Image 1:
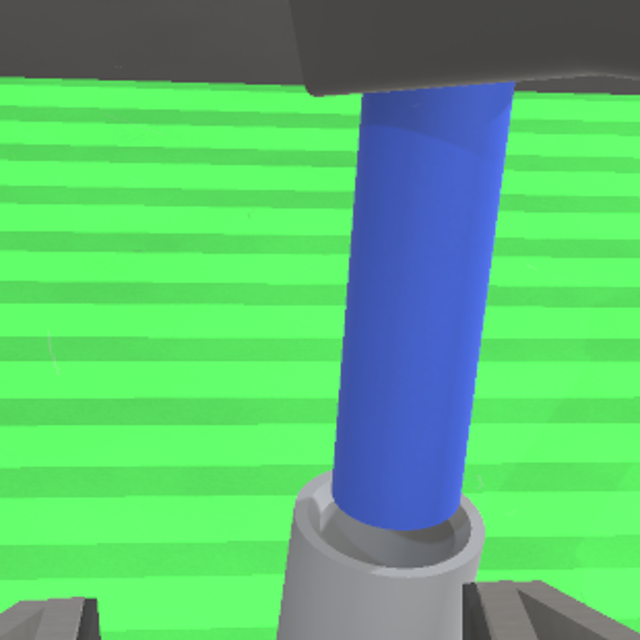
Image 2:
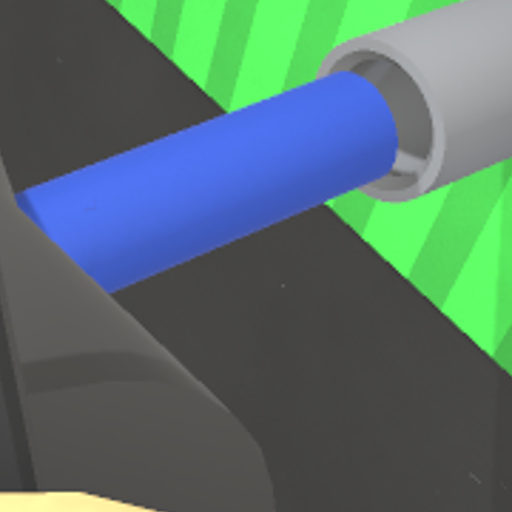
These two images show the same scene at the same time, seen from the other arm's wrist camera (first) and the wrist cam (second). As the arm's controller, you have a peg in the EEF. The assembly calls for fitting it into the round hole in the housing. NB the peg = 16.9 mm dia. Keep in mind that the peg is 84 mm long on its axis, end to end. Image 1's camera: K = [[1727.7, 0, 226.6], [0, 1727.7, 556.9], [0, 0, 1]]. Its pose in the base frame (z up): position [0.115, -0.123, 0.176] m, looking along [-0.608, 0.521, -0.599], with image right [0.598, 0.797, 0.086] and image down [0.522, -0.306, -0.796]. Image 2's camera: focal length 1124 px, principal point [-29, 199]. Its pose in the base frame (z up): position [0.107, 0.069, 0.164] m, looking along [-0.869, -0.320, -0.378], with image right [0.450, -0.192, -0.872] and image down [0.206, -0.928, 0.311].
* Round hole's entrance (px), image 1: [389, 518]
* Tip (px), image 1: [395, 493]
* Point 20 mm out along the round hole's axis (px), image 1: [412, 389]
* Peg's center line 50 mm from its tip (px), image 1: [433, 129]
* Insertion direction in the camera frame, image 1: [-0.09, 0.80, 0.60]
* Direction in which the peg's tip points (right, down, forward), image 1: [-0.03, 0.81, 0.59]
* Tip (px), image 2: [354, 126]
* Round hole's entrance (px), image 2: [374, 121]
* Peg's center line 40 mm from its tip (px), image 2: [126, 218]
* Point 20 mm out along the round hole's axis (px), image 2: [271, 161]
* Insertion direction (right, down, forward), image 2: [0.87, -0.31, 0.38]
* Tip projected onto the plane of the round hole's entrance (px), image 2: [374, 119]
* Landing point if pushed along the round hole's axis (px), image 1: [391, 517]
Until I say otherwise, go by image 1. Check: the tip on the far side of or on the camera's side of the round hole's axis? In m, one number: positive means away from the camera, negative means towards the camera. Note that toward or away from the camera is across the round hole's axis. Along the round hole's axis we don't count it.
0.0003
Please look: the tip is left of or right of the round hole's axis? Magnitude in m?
Right, 0.0002 m
